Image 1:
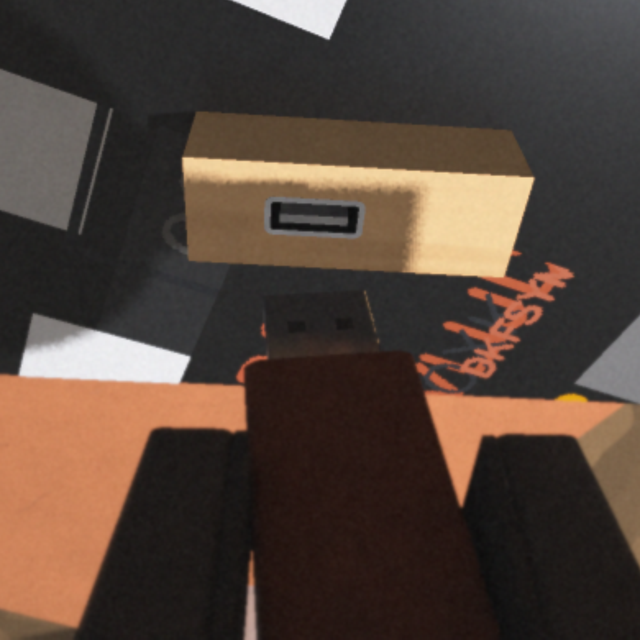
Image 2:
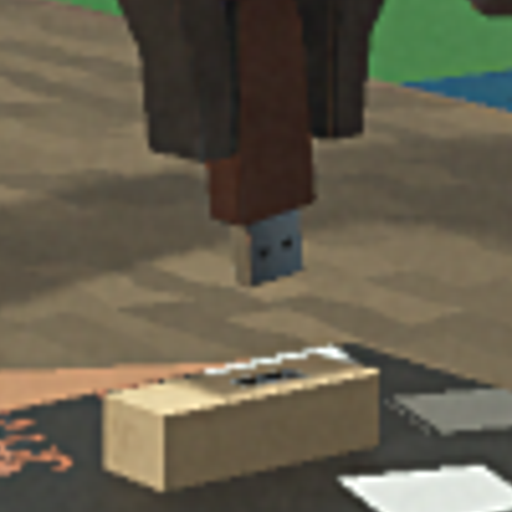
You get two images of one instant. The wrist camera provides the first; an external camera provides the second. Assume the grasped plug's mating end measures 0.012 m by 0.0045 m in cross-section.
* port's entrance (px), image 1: (314,217)
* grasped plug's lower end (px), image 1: (314,305)
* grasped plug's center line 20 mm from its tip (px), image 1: (338,446)
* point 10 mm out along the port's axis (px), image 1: (314,262)
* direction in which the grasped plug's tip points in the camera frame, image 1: [-0.11, -0.61, 0.79]
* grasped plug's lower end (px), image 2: (269,277)
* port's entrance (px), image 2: (269,378)
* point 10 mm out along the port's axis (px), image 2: (269,323)
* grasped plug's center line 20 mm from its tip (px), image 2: (259,167)
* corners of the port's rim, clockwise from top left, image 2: (233,381), (288,370), (305,375), (249,386)
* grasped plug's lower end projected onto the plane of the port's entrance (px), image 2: (269,378)
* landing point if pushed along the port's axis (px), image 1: (314,217)
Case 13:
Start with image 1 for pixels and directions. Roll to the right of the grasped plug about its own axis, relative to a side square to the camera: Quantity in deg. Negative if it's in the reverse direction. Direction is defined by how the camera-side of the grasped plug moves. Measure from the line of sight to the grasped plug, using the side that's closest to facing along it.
+8.8
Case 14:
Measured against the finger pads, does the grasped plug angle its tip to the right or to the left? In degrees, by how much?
6.8° left
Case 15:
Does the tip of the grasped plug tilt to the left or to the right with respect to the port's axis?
left
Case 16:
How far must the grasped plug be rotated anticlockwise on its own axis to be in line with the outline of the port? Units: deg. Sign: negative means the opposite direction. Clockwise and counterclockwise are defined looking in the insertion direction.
-2.3
